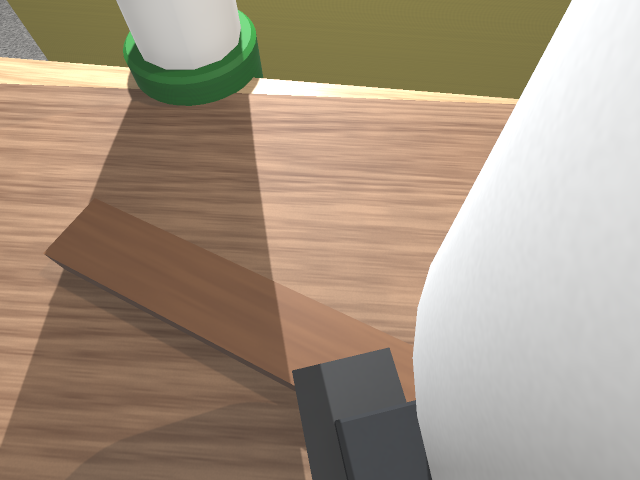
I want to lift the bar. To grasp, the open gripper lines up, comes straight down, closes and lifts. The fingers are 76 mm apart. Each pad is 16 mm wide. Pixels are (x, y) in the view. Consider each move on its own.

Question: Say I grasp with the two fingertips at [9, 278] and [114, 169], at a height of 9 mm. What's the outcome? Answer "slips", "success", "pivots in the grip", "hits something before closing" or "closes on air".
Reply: closes on air

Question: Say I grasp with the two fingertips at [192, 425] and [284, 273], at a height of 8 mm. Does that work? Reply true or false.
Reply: true

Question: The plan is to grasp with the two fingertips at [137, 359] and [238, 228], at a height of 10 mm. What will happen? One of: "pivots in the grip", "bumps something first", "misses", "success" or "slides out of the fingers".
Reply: success

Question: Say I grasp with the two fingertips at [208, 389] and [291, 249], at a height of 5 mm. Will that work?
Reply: Yes.
